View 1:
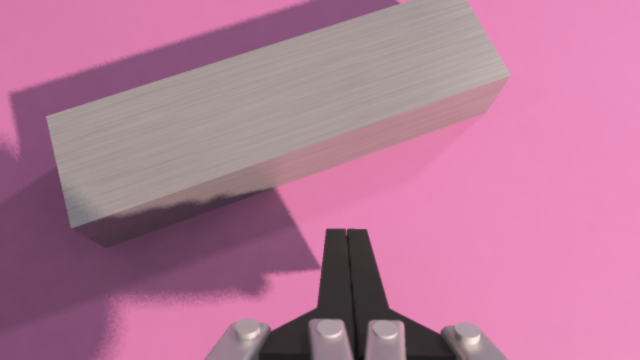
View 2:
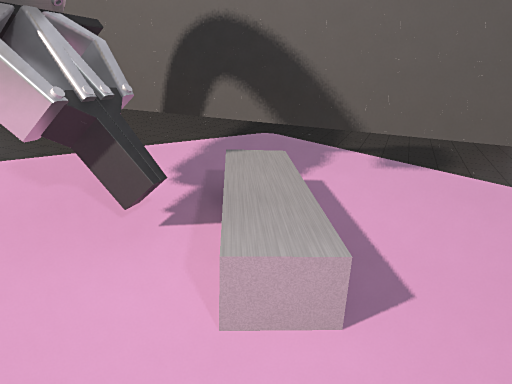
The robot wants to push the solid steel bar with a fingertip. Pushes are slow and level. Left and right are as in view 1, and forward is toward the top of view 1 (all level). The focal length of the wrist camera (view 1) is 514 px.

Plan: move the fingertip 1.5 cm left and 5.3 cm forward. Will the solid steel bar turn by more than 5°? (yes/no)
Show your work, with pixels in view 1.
The push goes from (345, 262) to (294, 90).
In view 1, it goes mostly up.
The center of mass is at (285, 114). Projected to the push's height, it's at (284, 105).
The push's line passes right of the center of mass.
Pushing up, right of the center of mass, turns it counterclockwise.
Answer: yes
